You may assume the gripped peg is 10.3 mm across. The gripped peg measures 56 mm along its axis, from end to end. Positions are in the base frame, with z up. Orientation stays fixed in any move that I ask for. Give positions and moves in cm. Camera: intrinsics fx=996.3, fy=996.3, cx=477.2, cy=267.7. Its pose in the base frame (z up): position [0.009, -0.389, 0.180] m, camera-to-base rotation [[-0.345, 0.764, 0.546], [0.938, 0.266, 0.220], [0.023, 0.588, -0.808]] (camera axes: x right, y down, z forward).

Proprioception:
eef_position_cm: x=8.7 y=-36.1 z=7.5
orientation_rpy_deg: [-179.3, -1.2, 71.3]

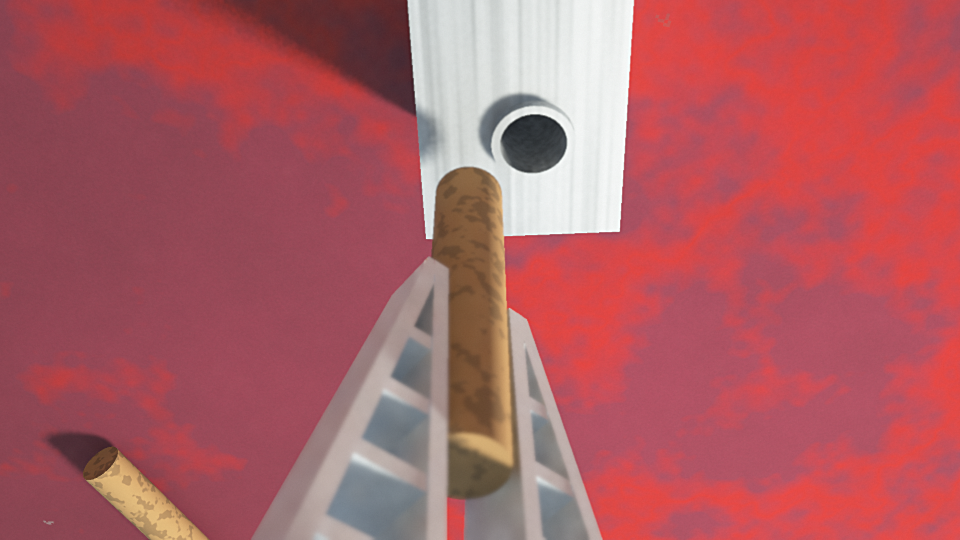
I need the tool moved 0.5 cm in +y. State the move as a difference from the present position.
x=0.0 y=0.5 z=0.0
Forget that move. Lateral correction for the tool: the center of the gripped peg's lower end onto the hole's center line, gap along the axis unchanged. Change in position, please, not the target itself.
x=-0.9 y=0.8 z=0.0
